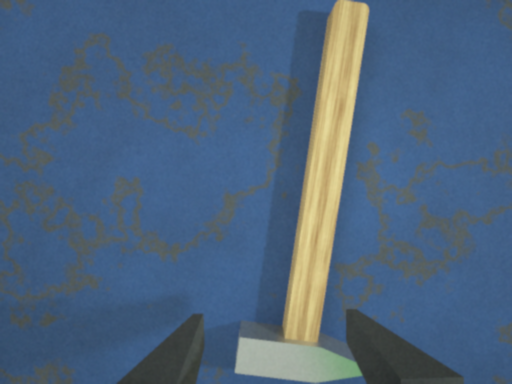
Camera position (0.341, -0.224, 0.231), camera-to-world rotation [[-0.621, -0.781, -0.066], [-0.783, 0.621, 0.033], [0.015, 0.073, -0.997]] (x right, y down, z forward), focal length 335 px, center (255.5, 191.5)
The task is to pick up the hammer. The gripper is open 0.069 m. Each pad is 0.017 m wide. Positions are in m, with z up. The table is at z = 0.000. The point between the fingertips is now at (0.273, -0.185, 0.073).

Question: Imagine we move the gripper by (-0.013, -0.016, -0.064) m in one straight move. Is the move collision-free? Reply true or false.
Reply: true

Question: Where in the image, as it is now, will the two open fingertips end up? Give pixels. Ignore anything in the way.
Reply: (247, 283) and (348, 281)

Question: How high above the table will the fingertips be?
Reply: 0.009 m

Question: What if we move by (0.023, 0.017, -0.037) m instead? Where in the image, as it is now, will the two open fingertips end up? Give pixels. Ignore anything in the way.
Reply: (165, 288) and (282, 285)

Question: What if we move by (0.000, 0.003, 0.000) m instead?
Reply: (199, 333) and (341, 328)

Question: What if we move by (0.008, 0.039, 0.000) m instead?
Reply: (130, 365) and (272, 361)

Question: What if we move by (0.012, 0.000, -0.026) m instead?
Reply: (197, 291) and (320, 287)

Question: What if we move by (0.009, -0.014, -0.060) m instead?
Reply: (224, 262) and (328, 259)

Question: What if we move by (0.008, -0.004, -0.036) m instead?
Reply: (209, 285) and (326, 282)

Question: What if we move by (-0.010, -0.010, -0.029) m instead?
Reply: (235, 307) and (355, 303)
